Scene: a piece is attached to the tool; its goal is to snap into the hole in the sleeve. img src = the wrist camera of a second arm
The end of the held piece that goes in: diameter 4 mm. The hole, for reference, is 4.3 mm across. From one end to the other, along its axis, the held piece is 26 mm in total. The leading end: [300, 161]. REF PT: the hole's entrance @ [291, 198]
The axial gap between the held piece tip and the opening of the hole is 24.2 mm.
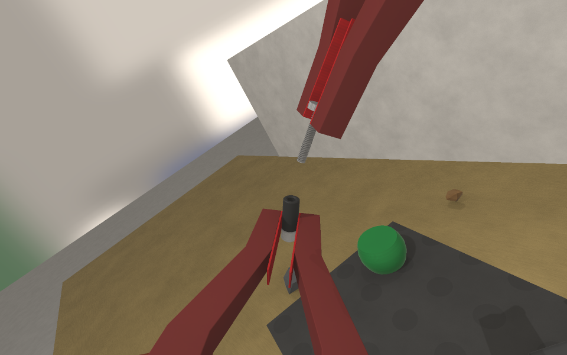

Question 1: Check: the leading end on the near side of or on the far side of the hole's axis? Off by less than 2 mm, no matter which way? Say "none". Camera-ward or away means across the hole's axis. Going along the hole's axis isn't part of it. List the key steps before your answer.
Leading end at [300, 161], hole at [291, 198]
Gap along the axis ≈ 24.2 mm
Pushed straight in, it lands at [297, 209]
Its miss has a component of 10.1 px to the near side
Scale that way ≈ 1.0 px/mm
Offset = 10.1 / 1.0 = 10.1 mm
Answer: Near side

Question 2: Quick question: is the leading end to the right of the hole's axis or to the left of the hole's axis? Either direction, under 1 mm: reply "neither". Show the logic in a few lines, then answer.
Leading end at [300, 161], hole at [291, 198]
Gap along the axis ≈ 24.2 mm
Pushed straight in, it lands at [297, 209]
Its miss has a component of 6.4 px right
Scale that way ≈ 2.05 px/mm
Offset = 6.4 / 2.05 = 3.1 mm
Answer: Right
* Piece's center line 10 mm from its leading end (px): [308, 140]
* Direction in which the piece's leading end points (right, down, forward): [-0.29, 0.87, 0.39]
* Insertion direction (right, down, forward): [-0.05, 0.91, 0.41]
